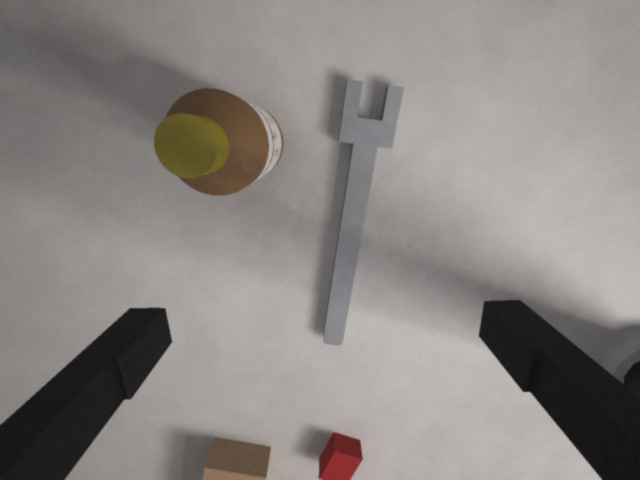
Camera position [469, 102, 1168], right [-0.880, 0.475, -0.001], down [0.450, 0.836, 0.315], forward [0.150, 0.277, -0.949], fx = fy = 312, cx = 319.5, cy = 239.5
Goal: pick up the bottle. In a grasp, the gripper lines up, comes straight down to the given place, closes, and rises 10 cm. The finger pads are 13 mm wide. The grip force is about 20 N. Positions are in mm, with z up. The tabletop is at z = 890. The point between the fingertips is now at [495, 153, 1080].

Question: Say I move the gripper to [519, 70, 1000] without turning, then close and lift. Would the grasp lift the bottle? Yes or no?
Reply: Yes
